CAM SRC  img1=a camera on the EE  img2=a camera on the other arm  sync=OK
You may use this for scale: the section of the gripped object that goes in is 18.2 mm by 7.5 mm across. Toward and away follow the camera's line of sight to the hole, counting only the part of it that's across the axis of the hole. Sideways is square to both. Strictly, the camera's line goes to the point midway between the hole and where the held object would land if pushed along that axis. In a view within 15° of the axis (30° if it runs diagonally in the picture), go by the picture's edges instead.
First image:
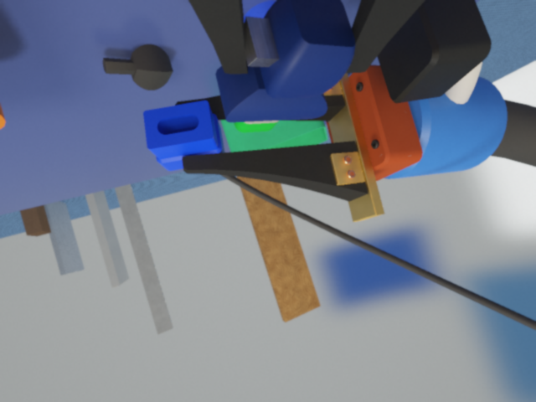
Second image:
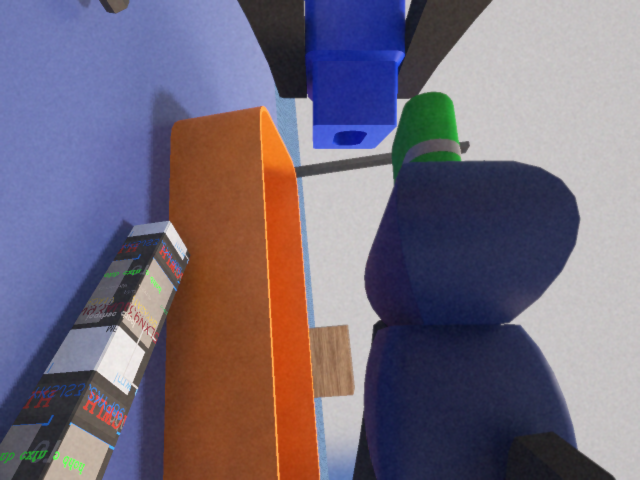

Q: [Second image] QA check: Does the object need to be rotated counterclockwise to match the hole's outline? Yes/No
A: No
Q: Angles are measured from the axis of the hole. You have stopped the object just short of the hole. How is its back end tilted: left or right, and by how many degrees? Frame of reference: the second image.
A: Right, 3.4°
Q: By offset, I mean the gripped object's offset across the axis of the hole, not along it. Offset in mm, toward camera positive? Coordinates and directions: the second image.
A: 31 mm
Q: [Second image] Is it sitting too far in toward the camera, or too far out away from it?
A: Too far in toward the camera
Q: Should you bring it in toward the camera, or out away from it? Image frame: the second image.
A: Out away from it
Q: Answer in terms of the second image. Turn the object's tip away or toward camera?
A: toward
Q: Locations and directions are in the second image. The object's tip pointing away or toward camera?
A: away
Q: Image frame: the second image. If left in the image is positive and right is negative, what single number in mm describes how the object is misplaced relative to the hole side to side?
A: -14 mm
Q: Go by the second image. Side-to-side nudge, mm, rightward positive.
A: -14 mm
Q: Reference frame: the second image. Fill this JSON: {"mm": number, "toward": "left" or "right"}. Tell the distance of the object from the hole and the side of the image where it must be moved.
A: {"mm": 14, "toward": "left"}
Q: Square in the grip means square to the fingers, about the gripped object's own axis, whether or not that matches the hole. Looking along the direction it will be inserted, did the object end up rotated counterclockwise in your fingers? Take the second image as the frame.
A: Yes
